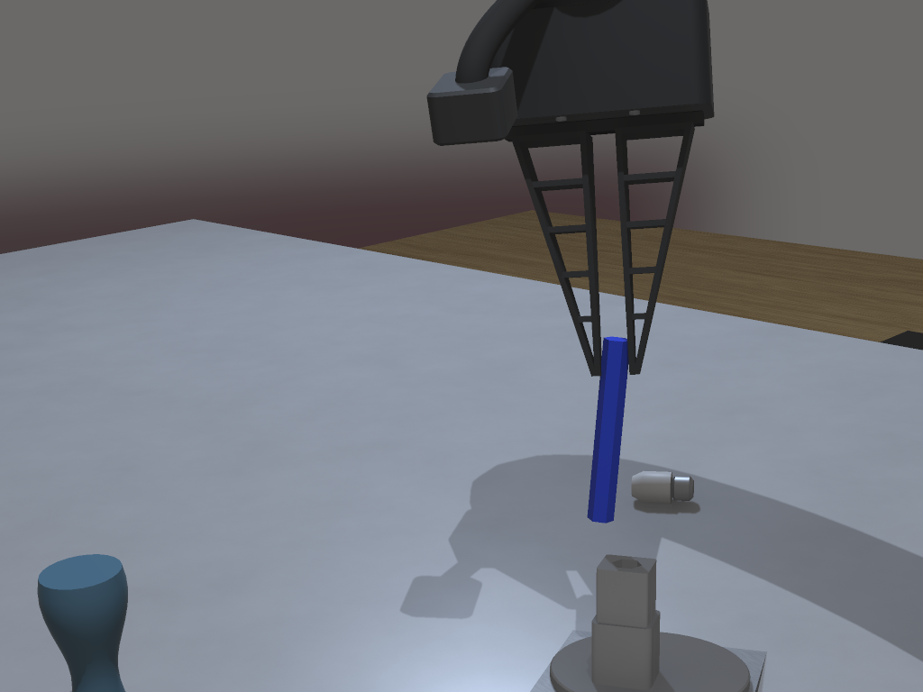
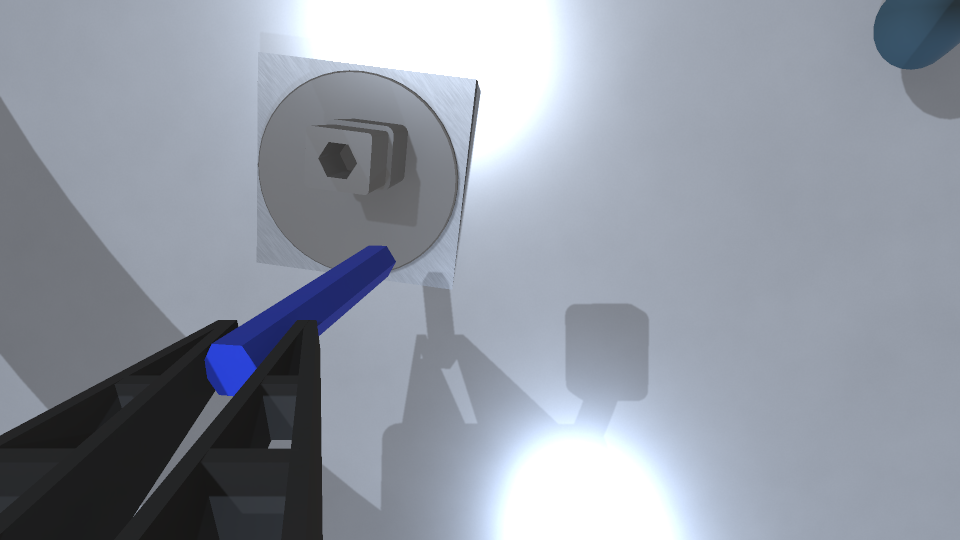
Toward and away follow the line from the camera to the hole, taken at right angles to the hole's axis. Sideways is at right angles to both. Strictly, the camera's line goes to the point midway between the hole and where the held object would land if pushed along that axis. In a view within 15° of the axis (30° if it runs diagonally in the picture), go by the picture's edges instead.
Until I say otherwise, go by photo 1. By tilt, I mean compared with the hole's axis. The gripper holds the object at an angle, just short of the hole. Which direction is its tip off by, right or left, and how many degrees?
Left, 5 degrees
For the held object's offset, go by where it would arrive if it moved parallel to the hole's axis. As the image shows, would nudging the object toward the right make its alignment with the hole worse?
No
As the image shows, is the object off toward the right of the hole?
No
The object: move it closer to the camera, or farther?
Closer
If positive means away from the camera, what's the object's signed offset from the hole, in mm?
+35.9 mm
